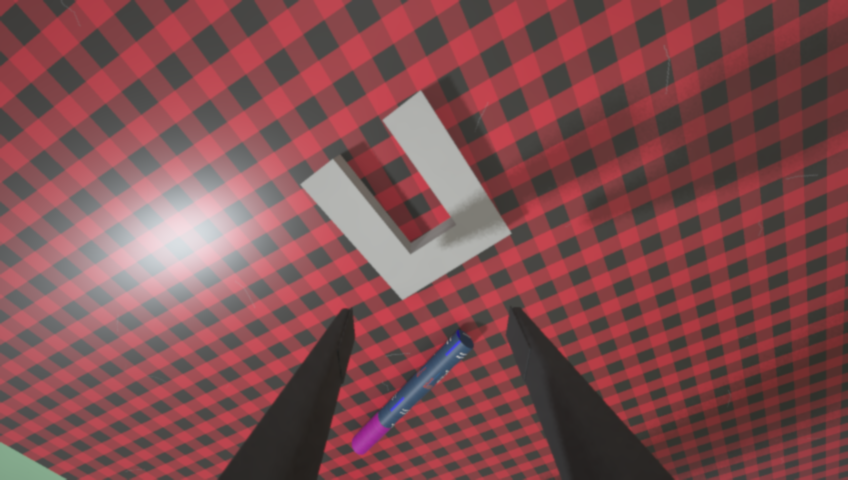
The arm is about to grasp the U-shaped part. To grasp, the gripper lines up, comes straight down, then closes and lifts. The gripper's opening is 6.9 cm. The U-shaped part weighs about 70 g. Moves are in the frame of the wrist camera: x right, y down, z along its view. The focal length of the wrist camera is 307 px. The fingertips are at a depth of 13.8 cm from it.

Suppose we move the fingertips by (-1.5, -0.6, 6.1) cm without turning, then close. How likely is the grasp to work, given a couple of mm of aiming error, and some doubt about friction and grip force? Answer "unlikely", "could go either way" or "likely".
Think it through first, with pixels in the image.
Open fingertips: (352, 287) and (459, 286)
Their height above the table: 0.7 cm
Way in: clear.
The fingers overlap it by 0.9 cm from their tips.
They meet a corner or a slope.
That's too steep for friction to hold.
Answer: unlikely
